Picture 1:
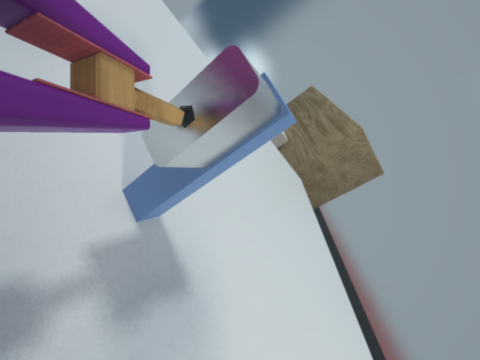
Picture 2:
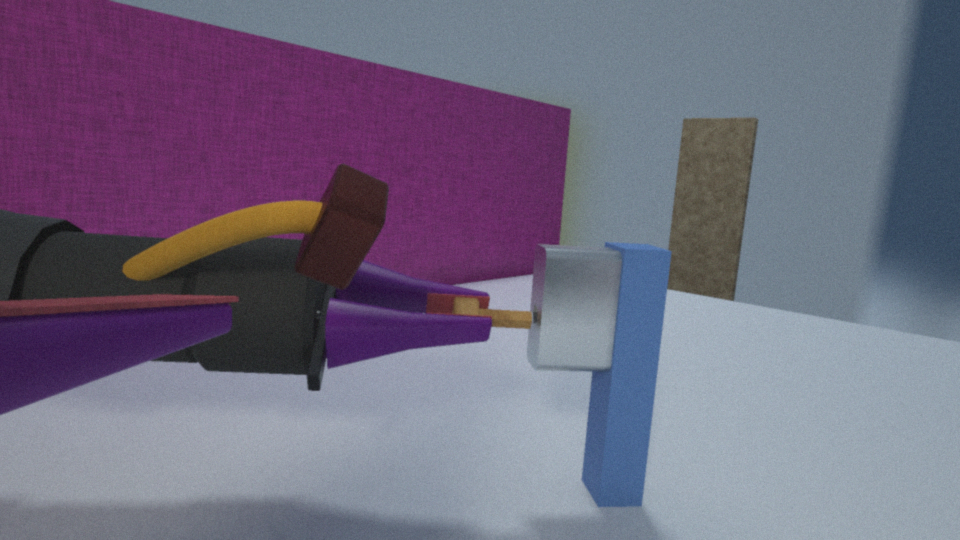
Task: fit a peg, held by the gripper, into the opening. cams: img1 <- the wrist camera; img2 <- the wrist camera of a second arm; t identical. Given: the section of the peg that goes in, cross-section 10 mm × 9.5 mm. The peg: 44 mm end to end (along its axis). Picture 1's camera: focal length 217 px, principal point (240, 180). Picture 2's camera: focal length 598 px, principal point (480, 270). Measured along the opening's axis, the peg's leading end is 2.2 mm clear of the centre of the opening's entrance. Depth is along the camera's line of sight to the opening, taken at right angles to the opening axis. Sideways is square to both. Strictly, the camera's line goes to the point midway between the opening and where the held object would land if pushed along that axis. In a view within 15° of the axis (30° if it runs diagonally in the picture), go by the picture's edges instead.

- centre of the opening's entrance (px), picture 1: (185, 115)
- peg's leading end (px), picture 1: (176, 117)
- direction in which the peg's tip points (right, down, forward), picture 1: [0.40, 0.00, 0.92]
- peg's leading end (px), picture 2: (530, 319)
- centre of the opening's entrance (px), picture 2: (535, 314)
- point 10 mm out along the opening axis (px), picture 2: (517, 313)
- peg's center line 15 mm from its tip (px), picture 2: (504, 318)
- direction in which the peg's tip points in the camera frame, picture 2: [0.99, 0.06, 0.12]
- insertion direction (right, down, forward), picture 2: [0.99, 0.04, 0.15]
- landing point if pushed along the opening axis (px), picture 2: (534, 319)
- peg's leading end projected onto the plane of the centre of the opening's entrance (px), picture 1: (179, 118)
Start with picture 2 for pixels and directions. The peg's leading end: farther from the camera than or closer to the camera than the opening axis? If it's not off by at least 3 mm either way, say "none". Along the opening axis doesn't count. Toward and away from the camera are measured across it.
none
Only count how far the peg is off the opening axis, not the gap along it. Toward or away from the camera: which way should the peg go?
Toward the camera
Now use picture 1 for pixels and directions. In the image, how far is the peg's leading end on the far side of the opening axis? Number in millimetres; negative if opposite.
+3.4
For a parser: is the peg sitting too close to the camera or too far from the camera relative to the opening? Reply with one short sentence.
It is too far from the camera.
